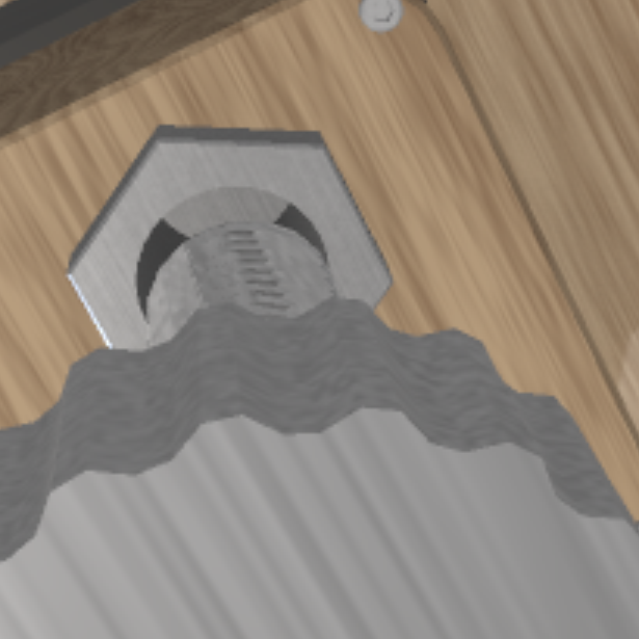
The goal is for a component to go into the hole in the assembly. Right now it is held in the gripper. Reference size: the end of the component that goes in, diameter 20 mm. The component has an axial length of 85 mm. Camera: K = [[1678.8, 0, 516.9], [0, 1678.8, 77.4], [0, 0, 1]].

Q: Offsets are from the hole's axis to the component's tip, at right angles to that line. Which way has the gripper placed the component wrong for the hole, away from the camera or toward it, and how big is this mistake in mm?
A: Away from the camera, 1.3 mm.
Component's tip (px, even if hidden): (243, 308)
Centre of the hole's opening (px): (233, 278)
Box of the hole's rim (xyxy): [136, 186, 329, 368]
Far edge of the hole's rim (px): (244, 368)
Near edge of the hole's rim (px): (223, 187)
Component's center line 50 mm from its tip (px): (270, 526)
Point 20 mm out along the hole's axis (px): (241, 343)
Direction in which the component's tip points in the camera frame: [-0.20, -0.20, 0.96]
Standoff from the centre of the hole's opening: 6.2 mm
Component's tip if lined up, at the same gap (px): (235, 297)
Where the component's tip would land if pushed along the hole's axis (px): (241, 289)
